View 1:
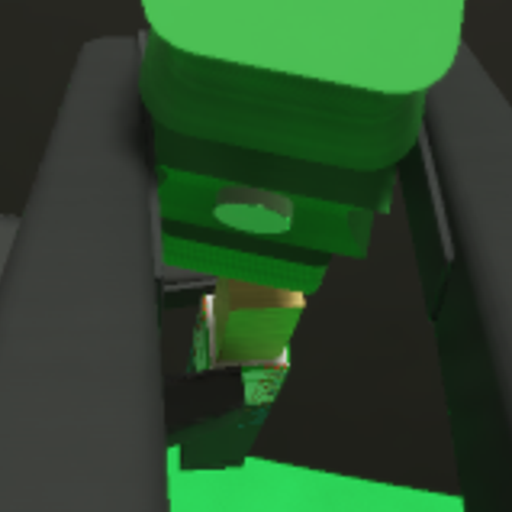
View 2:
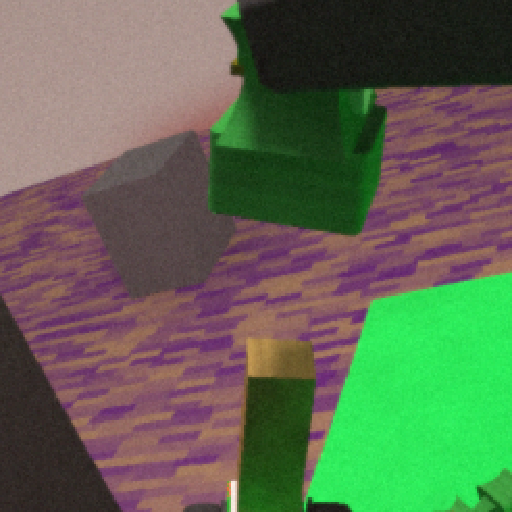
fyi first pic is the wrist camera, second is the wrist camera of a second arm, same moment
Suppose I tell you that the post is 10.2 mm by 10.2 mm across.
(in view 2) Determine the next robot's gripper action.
Turn the grasped object 16° counterclockwise, as seen from its tail end. Shift the grasped object 0.004 m to the far side. Then guide it straight on.

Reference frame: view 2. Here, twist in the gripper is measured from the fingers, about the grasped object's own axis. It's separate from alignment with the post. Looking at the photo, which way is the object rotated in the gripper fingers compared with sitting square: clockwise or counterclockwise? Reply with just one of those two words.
clockwise

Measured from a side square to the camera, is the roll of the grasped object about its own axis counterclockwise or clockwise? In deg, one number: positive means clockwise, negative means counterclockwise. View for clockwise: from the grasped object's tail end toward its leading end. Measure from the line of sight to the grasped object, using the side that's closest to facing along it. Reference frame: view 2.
10

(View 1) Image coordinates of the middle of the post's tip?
(264, 273)

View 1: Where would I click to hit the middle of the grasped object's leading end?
(252, 205)

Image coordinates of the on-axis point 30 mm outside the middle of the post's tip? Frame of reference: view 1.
(288, 199)

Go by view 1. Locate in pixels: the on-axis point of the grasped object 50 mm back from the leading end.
(298, 18)

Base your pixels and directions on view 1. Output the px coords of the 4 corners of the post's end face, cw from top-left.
(226, 241), (298, 237), (304, 306), (230, 310)

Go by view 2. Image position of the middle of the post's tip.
(281, 358)

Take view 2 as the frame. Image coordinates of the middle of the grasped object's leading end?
(297, 195)

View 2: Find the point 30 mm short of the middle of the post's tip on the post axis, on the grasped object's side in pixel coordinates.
(297, 172)

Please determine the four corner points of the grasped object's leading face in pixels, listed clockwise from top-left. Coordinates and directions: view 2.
(244, 158), (380, 180), (359, 239), (204, 213)

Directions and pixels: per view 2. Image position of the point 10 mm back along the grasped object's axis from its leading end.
(303, 124)

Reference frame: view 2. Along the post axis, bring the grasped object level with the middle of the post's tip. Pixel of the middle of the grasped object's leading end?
(281, 374)

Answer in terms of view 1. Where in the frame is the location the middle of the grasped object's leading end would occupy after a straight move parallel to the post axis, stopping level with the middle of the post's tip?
(234, 274)
